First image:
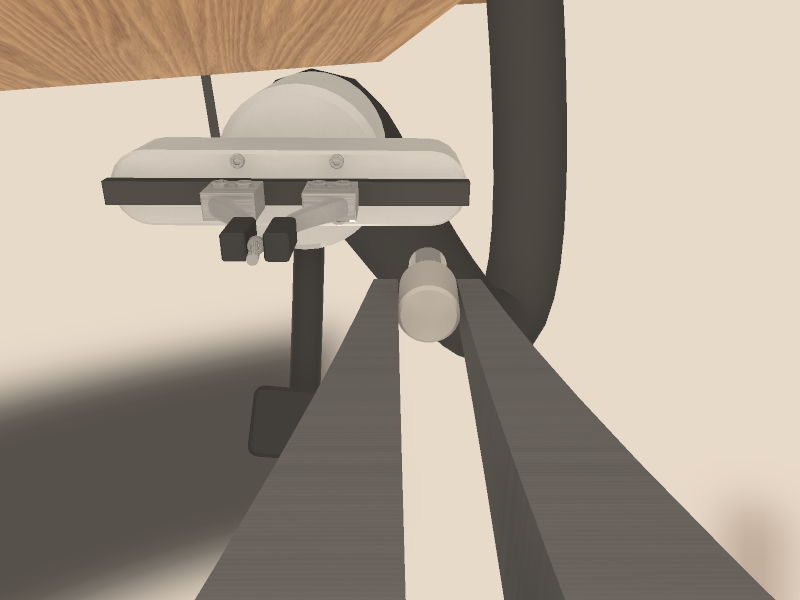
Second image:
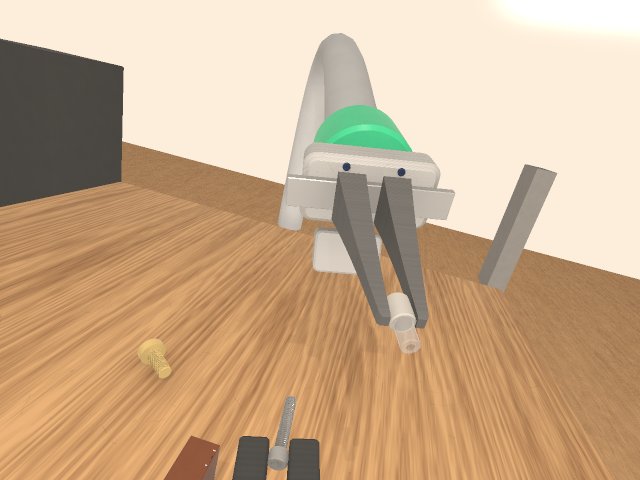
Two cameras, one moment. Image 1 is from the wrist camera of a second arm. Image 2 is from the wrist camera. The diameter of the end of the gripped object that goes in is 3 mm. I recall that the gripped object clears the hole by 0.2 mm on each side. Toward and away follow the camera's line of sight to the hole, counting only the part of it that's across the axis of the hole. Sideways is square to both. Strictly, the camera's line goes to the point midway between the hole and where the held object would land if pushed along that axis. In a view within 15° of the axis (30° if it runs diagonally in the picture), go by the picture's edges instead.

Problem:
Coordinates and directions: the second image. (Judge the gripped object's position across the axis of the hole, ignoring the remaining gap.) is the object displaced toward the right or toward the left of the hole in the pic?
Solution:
toward the left

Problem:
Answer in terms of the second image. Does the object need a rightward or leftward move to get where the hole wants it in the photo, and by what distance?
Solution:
Rightward, 38 mm

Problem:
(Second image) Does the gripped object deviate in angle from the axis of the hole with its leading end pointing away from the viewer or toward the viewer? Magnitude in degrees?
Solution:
Away, 8 deg

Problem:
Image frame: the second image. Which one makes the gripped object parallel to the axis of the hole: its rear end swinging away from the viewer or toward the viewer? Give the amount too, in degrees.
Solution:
Away, 8 deg

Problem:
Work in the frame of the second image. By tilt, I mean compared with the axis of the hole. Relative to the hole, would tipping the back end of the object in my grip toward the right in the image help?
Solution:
Yes

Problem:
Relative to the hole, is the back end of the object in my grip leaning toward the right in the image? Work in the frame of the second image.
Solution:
No

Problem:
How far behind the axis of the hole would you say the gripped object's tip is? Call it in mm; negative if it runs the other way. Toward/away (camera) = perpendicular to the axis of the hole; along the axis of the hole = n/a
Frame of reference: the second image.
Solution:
-21
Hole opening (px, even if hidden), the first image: (427, 264)
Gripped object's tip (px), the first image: (252, 260)
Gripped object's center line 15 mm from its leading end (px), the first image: (256, 245)
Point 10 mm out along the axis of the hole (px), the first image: (427, 247)
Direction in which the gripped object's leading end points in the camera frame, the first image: [0.14, 0.31, -0.94]
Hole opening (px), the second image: (410, 347)
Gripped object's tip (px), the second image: (291, 399)
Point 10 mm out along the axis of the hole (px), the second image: (418, 371)
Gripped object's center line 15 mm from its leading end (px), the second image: (279, 454)
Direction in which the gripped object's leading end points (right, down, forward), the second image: [0.12, -0.44, 0.89]
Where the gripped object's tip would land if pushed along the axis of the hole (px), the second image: (293, 322)
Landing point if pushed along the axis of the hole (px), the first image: (219, 307)
